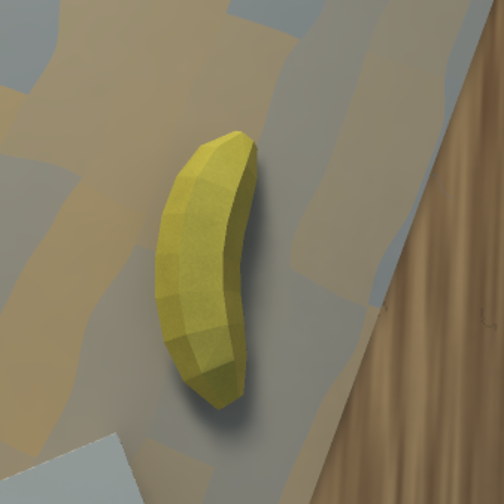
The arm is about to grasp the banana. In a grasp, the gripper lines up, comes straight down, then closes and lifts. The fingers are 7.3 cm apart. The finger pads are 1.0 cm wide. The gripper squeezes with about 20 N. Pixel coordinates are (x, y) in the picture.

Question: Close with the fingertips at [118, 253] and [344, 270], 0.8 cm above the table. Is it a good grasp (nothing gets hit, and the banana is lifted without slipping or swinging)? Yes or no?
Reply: Yes
